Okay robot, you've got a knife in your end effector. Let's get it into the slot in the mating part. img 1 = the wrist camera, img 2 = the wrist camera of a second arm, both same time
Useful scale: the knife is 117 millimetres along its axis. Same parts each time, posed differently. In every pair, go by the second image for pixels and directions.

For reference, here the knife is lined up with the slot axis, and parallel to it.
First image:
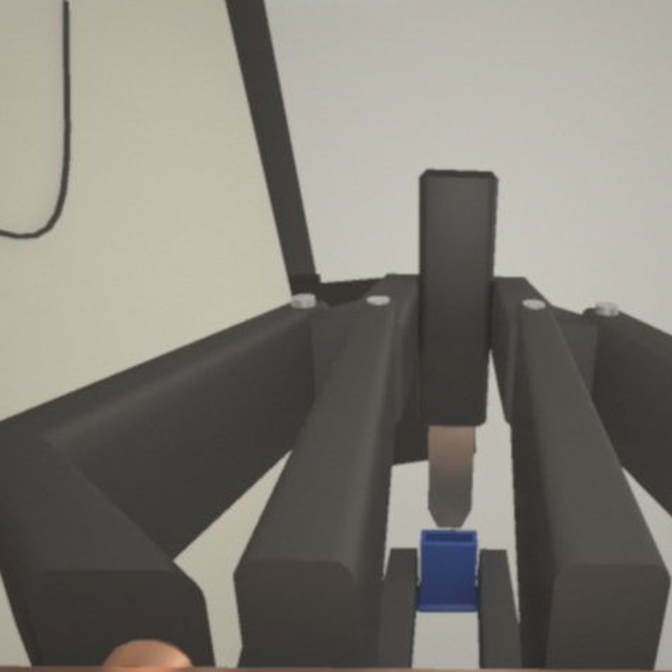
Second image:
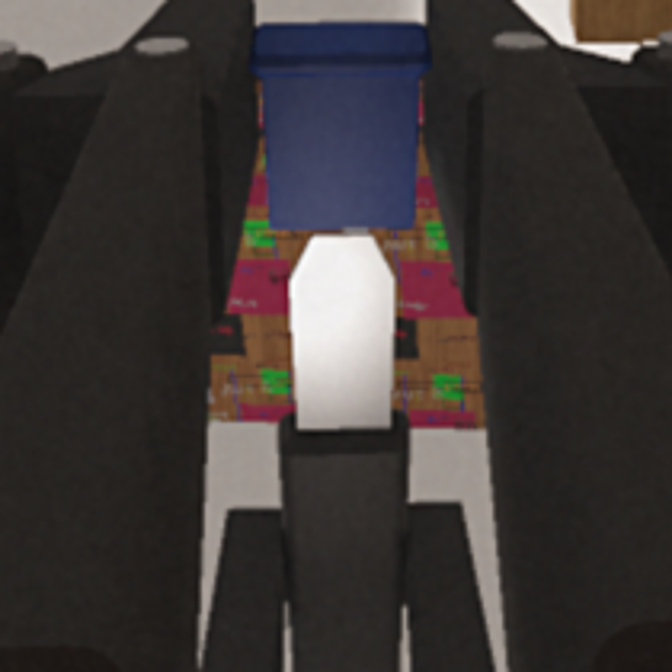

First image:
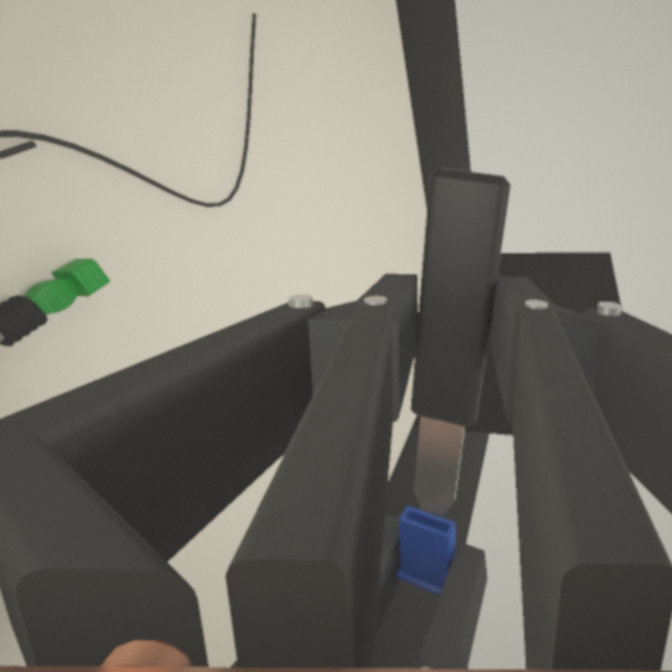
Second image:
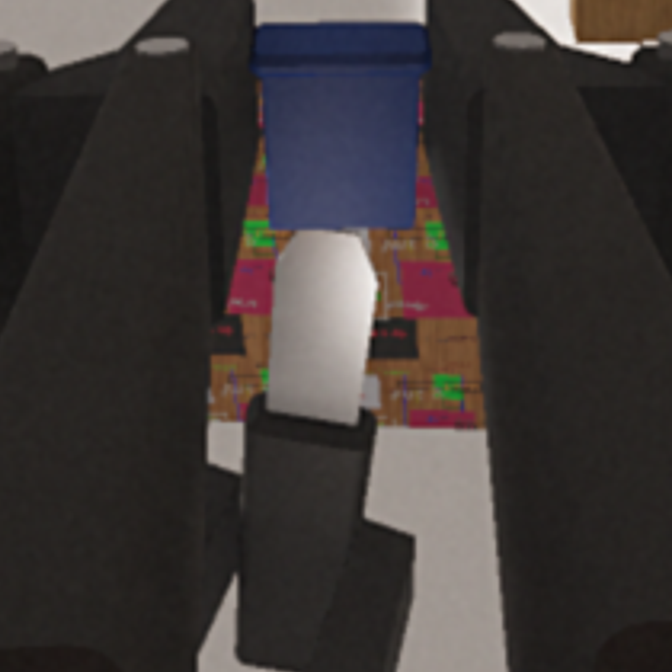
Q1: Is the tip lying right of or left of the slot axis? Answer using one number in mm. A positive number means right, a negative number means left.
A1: -1.6
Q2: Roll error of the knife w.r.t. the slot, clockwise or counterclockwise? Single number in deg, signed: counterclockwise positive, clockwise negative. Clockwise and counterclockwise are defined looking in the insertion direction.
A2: 9
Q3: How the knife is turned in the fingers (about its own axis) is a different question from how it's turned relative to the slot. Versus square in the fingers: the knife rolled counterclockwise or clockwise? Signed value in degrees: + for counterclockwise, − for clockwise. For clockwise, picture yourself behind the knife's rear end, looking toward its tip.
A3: -13
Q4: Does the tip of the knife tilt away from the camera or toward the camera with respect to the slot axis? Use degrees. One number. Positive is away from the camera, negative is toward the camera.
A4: -1
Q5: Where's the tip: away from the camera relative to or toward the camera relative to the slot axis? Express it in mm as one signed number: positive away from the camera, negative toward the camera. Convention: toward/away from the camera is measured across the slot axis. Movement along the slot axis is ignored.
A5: 0.9
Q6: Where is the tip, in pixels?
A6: x=330, y=229
